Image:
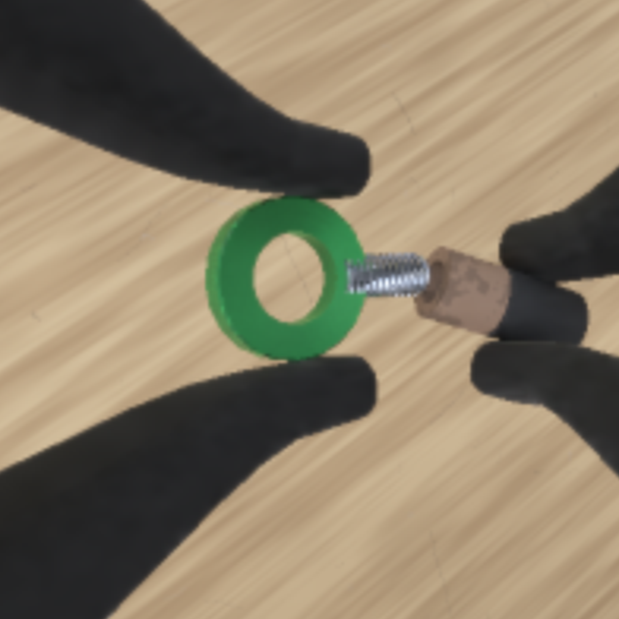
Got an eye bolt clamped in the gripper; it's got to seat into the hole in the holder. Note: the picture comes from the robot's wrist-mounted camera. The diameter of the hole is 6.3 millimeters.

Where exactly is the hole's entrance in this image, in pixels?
[432, 281]
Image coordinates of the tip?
[417, 274]
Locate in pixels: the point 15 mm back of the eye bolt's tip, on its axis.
[318, 277]
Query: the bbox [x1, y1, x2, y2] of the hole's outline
[421, 259, 443, 303]
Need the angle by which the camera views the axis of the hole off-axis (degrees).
66
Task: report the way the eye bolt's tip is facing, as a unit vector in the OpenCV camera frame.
[0.79, -0.01, 0.61]
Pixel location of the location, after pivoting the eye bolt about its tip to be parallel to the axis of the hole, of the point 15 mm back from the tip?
[315, 241]
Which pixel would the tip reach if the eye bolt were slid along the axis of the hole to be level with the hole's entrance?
[436, 280]
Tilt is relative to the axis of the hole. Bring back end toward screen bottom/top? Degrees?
Toward screen top, 16°
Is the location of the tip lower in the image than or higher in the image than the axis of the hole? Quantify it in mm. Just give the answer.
0 mm
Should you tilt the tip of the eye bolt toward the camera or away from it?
toward
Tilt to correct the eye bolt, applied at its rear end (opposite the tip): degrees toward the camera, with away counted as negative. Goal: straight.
-12°
